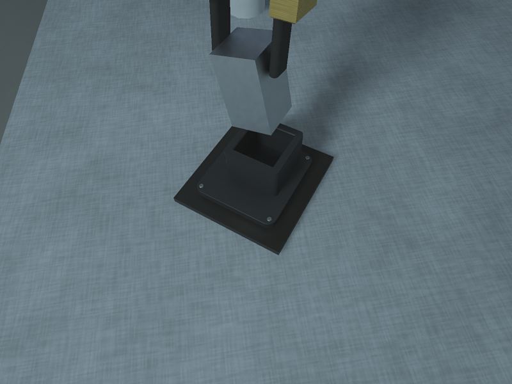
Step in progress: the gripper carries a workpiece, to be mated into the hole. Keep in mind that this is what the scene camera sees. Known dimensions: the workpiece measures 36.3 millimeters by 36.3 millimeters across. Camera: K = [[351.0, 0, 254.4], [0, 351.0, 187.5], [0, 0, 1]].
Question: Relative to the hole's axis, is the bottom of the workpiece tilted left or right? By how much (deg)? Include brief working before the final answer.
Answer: Bottom at (262, 116)
50 mm back along its center line: (249, 60)
If it were straight, that would be at (260, 64)
The difference has a component of 11.3 px left
At about 1.43 px/mm, that's 11.3 / 1.43 = 7.9 mm
Its back end leans asin(7.9 / 50) = 9° that way, so its bottom points right
=> right, 9°

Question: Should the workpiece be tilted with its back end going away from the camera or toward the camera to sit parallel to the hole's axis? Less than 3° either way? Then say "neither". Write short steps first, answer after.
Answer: If it were straight, the workpiece would be seen about 45° from end-on
It's seen about 52° from end-on
Its back end leans 52 - 45 = 7° away from the camera, so its bottom points toward the camera
=> toward

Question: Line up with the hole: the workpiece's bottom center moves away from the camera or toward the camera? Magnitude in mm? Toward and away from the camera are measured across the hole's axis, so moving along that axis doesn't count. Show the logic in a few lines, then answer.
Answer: Bottom at (262, 116), hole at (264, 142)
Gap along the axis ≈ 24.7 mm
Pushed straight in, it lands at (262, 136)
Its miss has a component of 5.5 px away from the camera
Scale that way ≈ 0.88 px/mm
Offset = 5.5 / 0.88 = 6.2 mm
=> toward, 6.2 mm

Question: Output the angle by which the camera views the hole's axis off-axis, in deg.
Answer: 41°

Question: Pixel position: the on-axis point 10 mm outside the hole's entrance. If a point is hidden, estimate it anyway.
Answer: (263, 134)

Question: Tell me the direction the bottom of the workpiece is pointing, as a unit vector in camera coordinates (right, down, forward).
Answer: [0.19, 0.63, 0.75]
